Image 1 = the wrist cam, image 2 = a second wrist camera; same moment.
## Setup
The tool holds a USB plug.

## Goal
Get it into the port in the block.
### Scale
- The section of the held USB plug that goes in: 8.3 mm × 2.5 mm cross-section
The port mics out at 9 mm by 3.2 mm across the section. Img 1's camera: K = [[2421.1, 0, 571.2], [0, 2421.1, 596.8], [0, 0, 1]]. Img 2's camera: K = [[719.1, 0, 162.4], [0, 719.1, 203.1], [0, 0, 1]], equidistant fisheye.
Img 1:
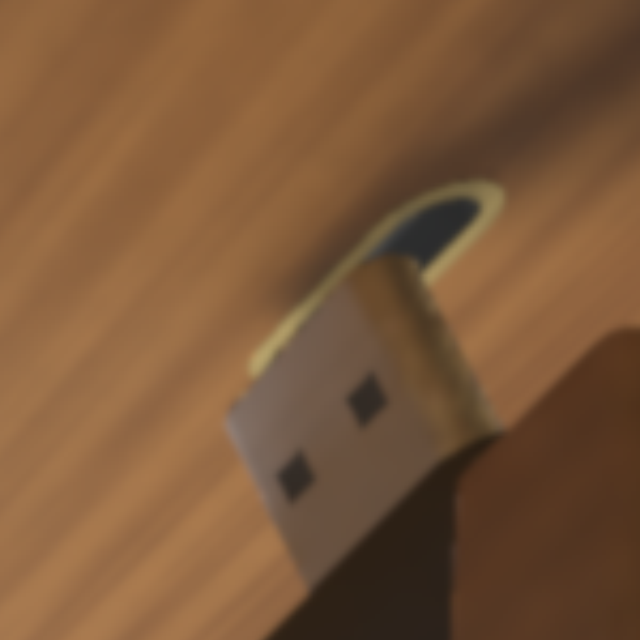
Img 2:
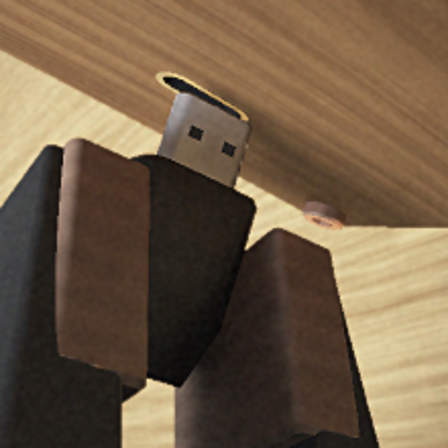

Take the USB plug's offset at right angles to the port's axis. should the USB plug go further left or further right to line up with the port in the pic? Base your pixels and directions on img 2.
further left
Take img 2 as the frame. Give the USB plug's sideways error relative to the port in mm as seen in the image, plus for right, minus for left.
+1.6 mm
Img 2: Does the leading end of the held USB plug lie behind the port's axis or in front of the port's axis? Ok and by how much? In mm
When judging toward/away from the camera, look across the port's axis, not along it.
3.1 mm in front
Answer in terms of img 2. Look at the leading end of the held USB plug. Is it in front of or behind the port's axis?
In front
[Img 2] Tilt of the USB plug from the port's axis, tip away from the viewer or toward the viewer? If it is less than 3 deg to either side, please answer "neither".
neither
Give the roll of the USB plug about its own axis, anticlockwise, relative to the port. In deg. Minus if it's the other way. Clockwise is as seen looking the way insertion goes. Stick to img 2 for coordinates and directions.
0
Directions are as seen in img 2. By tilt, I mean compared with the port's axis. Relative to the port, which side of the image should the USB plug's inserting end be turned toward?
Right
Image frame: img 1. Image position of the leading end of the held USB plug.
x=314, y=339
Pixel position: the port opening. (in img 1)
x=373, y=286
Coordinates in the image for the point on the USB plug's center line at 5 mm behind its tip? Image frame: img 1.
x=390, y=488
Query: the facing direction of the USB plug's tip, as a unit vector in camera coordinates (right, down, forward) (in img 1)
[-0.45, -0.84, 0.30]
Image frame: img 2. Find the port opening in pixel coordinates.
x=202, y=97
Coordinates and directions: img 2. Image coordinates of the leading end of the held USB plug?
x=215, y=110
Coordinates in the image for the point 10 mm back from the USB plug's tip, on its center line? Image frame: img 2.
x=183, y=211
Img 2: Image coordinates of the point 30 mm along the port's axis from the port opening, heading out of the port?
x=87, y=391
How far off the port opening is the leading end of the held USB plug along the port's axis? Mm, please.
1.8 mm
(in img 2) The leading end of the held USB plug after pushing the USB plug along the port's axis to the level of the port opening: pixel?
x=222, y=93
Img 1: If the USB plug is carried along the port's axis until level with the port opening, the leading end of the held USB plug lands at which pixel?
x=288, y=286
